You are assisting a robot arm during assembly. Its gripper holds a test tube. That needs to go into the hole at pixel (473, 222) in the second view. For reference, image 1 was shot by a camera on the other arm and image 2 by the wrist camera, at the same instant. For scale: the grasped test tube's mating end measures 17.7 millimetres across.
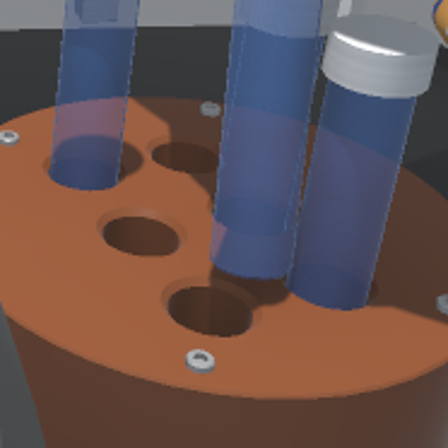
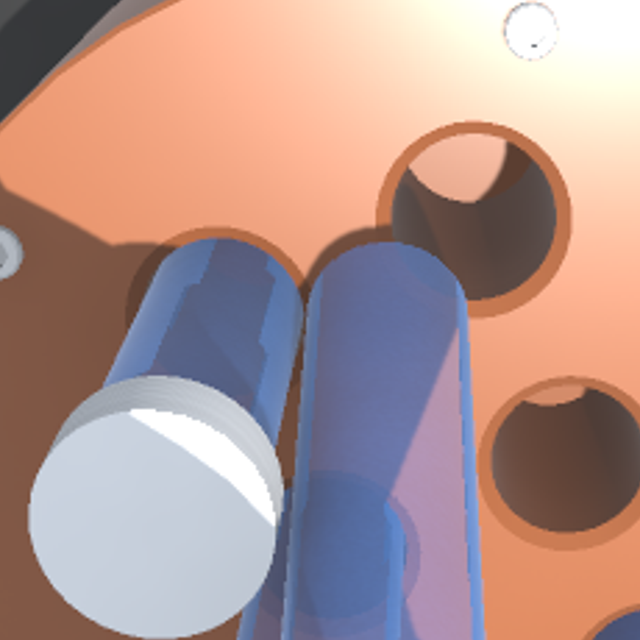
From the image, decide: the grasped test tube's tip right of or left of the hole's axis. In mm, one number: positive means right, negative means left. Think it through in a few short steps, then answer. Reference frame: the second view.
Tip at (387, 312), hole at (473, 222)
Gap along the axis ≈ 5.0 mm
Pushed straight in, it lands at (388, 299)
Its miss has a component of 85.9 px left
Scale that way ≈ 8.93 px/mm
Offset = 85.9 / 8.93 = 9.6 mm
Final answer: -9.6

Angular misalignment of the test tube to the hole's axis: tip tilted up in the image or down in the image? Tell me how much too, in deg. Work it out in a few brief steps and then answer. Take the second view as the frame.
Tip at (387, 312)
50 mm back along its center line: (384, 571)
If it were straight, that would be at (373, 474)
The difference has a component of 100.5 px down in the image
At about 10.35 px/mm, that's 100.5 / 10.35 = 9.7 mm
Its rear end leans asin(9.7 / 50) = 11° that way, so its tip points up in the image
Final answer: Up, 11°

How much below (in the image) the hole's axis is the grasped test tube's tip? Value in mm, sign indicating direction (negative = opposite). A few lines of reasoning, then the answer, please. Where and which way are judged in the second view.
Tip at (387, 312), hole at (473, 222)
Gap along the axis ≈ 5.0 mm
Pushed straight in, it lands at (388, 299)
Its miss has a component of 77.0 px down in the image
Scale that way ≈ 8.88 px/mm
Offset = 77.0 / 8.88 = 8.7 mm
Final answer: 8.7

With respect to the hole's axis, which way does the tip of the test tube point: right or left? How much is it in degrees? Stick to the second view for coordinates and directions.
Left, 1°
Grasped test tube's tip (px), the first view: (250, 265)
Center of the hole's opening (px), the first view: (210, 305)
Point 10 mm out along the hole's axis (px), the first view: (217, 267)
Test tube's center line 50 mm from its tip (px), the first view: (273, 45)
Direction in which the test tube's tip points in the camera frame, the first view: [-0.03, 0.96, 0.26]
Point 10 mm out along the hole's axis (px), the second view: (475, 245)
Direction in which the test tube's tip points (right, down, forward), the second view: [-0.03, -0.64, 0.77]
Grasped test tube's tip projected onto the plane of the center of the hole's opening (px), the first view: (246, 283)
